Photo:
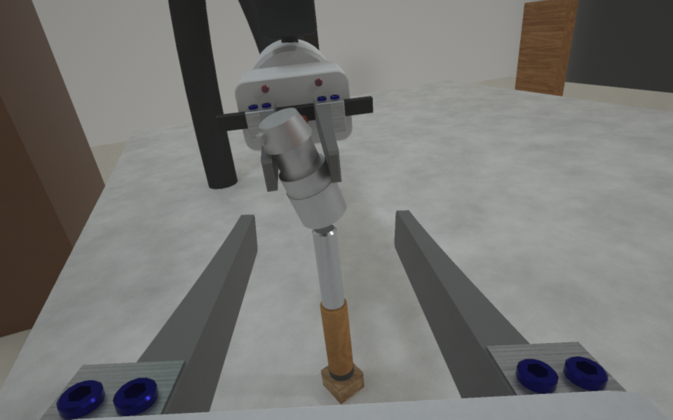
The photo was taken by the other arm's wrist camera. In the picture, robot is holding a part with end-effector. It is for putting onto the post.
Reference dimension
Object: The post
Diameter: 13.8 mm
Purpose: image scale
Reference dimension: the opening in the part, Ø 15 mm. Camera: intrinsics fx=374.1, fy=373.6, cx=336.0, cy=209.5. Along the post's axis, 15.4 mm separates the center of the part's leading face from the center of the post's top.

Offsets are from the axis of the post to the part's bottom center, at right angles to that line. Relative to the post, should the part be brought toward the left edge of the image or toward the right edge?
It should be brought toward the left edge.
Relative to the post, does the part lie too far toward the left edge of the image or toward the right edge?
It lies too far toward the right edge.
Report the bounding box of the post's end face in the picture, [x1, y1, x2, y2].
[313, 223, 334, 233]
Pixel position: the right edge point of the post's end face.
[334, 227]
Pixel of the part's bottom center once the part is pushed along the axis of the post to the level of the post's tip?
[327, 239]
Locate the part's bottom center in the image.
[324, 212]
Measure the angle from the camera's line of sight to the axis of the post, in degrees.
61.3
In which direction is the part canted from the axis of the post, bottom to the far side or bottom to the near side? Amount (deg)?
8.8° to the far side
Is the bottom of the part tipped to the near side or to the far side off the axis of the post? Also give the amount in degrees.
8.8° to the far side
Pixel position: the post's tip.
[324, 228]
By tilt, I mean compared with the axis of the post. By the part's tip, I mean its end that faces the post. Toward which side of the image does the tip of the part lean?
Right
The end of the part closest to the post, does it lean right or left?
It leans right.
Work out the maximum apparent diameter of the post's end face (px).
21
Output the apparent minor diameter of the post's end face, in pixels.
10
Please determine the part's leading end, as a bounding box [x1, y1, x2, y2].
[301, 197, 346, 229]
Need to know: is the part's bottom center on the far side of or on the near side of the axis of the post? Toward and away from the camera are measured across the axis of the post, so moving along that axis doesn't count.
Near side
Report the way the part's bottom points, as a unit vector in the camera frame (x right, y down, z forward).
[0.35, 0.75, 0.56]
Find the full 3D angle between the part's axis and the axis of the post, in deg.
18.2
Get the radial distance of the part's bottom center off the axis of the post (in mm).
12.1
